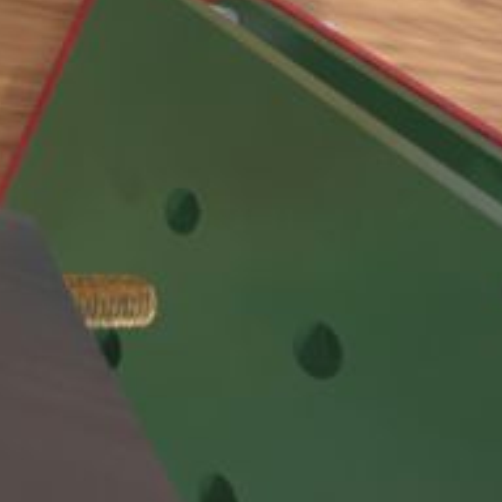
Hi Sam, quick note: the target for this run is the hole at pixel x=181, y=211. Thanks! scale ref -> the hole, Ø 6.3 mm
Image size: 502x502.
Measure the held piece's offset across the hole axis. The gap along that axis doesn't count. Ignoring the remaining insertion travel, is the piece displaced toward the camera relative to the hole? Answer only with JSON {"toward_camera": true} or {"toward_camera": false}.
{"toward_camera": true}

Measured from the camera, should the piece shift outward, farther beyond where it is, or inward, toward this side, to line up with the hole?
Outward

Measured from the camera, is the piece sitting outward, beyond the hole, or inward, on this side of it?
Inward

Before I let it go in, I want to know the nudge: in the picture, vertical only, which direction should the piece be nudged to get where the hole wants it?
Up

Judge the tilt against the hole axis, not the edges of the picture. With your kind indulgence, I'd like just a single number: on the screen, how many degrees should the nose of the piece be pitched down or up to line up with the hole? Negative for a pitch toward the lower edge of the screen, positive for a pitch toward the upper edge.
+3.2°

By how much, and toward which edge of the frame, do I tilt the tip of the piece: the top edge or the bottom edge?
3.2° toward the top edge
